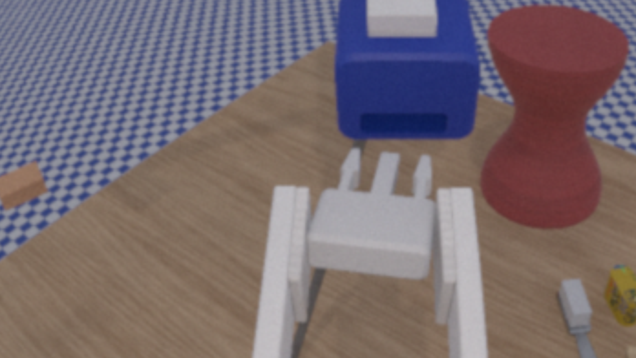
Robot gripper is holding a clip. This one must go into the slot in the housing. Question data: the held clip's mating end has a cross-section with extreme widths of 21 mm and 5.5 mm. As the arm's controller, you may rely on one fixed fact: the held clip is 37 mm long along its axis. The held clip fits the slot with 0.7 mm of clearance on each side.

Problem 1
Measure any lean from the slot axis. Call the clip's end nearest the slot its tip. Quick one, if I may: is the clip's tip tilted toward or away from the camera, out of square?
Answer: Away
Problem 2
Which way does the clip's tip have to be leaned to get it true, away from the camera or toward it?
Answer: Toward
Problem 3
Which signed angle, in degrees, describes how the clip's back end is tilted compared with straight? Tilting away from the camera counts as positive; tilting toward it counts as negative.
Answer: -15°
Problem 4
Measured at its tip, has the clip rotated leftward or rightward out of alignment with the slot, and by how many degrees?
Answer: Rightward, 8°
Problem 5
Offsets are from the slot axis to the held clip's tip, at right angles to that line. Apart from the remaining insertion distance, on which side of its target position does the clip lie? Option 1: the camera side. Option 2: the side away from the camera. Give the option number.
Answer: 1
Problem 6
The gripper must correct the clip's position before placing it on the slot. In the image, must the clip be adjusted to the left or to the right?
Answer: To the right
